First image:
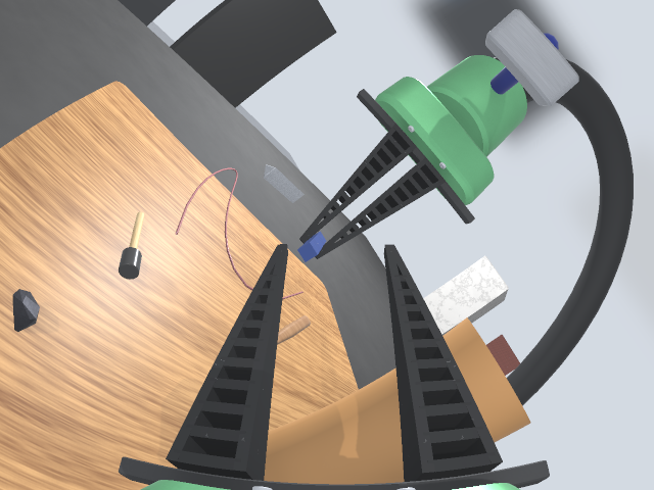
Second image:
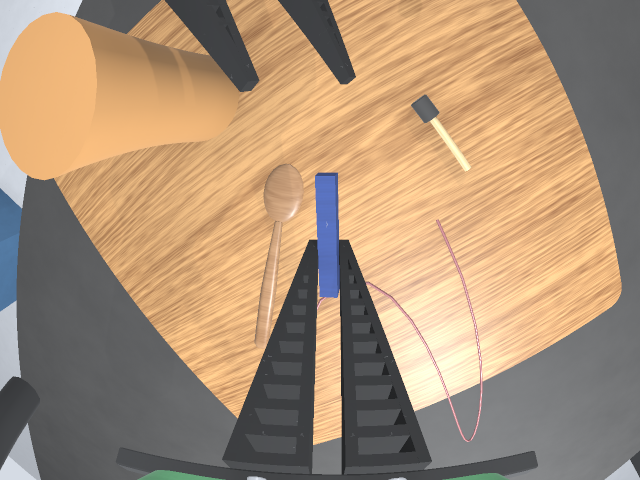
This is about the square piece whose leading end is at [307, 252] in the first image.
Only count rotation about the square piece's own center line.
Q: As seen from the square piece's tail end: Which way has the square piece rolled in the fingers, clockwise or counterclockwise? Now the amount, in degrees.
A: counterclockwise, 9.0 deg

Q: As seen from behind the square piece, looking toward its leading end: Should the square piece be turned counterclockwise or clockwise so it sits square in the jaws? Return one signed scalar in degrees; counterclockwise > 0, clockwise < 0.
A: -9.0
